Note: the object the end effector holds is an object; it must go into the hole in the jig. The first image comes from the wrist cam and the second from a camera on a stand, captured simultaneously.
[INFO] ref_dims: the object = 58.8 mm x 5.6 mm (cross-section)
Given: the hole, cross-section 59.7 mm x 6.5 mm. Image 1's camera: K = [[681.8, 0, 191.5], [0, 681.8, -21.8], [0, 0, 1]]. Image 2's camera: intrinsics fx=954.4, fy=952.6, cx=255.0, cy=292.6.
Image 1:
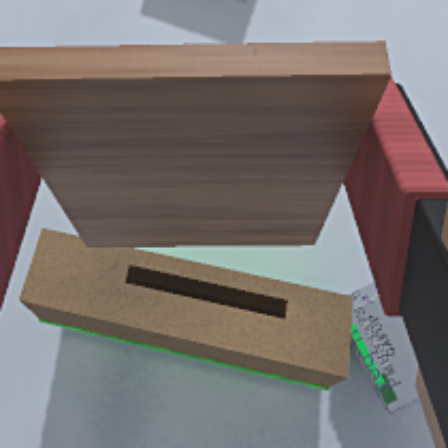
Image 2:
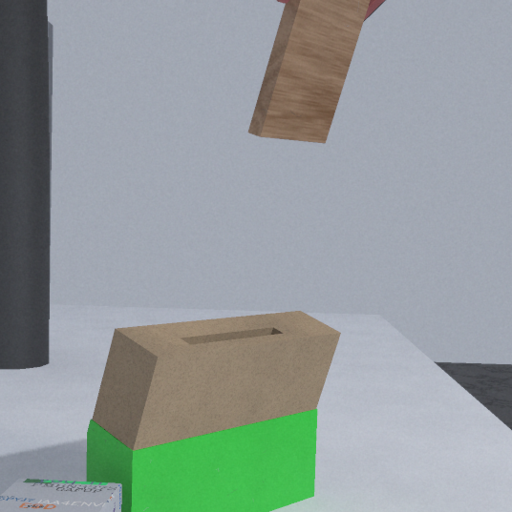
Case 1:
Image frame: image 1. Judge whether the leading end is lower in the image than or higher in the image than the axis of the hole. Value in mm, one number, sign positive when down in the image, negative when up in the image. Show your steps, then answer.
Leading end at x=200, y=235, hole at x=205, y=291
Gap along the axis ≈ 86.6 mm
Pushed straight in, it lands at x=198, y=298
Its miss has a component of 7.5 px down in the image
Scale that way ≈ 2.97 px/mm
Offset = 7.5 / 2.97 = 2.5 mm
So: 2.5
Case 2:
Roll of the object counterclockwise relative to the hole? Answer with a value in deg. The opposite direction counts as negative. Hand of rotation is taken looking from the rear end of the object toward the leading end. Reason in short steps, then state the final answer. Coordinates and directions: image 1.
Across its leading end, its midline runs from x=88, y=236 to x=313, y=234
Matched to the hole, that would run from x=92, y=213 to x=313, y=259
So it's rolled about 12° counterclockwise
So: 12
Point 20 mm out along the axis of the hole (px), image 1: x=206, y=279
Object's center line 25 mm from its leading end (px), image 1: x=197, y=207
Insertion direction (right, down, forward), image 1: [0.00, 0.57, 0.82]
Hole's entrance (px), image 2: x=234, y=335
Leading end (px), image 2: x=288, y=138
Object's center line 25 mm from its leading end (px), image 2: x=307, y=77
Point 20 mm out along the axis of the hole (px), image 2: x=246, y=292
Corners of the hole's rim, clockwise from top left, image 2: x=179, y=338, x=273, y=327, x=283, y=333, x=190, y=344
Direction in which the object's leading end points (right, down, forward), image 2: [-0.28, 0.92, 0.26]
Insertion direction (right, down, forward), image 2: [-0.27, 0.92, 0.29]
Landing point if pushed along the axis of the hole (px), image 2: x=232, y=332
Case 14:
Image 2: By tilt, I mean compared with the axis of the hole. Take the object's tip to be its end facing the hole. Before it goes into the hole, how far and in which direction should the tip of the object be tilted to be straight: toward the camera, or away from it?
2° away from the camera
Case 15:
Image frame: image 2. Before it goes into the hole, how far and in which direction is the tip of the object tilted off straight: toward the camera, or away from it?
2° toward the camera
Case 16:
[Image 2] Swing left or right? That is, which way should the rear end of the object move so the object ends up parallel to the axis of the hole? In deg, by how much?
1 degree left
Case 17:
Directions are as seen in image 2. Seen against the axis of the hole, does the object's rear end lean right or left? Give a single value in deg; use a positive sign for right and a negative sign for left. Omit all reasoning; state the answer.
1
